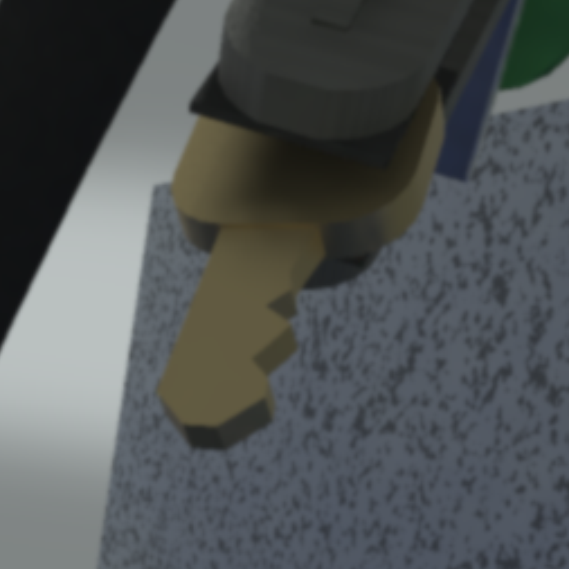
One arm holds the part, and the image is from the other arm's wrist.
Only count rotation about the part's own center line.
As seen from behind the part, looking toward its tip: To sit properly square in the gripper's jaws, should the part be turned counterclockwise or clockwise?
Counterclockwise

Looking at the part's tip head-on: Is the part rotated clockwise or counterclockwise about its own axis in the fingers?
Counterclockwise

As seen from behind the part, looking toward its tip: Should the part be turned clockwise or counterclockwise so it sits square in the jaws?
Counterclockwise

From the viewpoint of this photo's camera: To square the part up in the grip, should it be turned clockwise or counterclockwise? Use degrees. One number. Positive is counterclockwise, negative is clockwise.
-18
